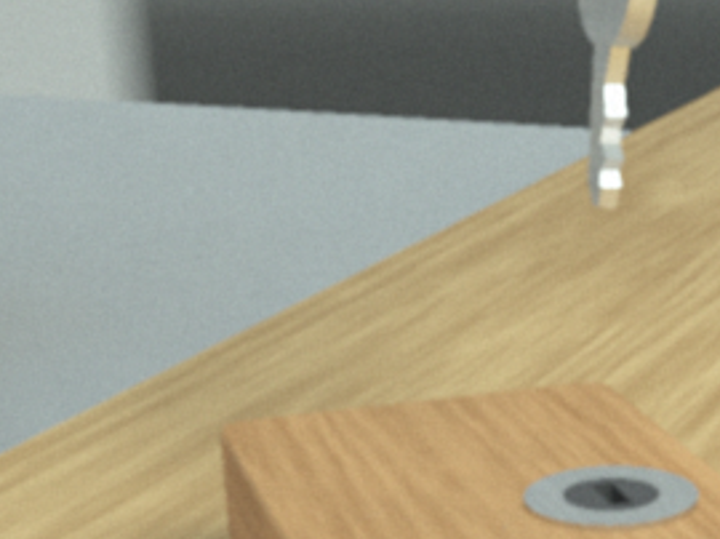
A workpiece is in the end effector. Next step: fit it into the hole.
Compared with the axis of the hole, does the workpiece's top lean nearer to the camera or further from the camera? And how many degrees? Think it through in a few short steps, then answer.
If it were straight, the workpiece would be seen about 78° from end-on
It's seen about 83° from end-on
Its top leans 83 - 78 = 5° further from the camera, so its tip points nearer to the camera
Final answer: 5° further
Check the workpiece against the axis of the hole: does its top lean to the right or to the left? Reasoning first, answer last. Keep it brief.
Tip at (604, 206)
20 mm back along its center line: (612, 58)
If it were straight, that would be at (601, 59)
The difference has a component of 10.6 px to the right
At about 7.4 px/mm, that's 10.6 / 7.4 = 1.4 mm
Its top leans asin(1.4 / 20) = 4° that way, so its tip points to the left
Final answer: right
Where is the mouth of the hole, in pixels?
(611, 494)
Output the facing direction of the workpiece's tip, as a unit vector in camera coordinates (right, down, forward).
[-0.07, 0.96, 0.28]
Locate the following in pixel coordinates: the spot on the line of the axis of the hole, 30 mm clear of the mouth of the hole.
(607, 293)
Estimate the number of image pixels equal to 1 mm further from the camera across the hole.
2.3
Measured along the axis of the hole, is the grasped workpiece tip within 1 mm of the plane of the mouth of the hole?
no
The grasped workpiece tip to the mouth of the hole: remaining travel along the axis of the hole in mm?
42.2 mm
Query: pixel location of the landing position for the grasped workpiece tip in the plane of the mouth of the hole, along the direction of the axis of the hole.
(609, 492)
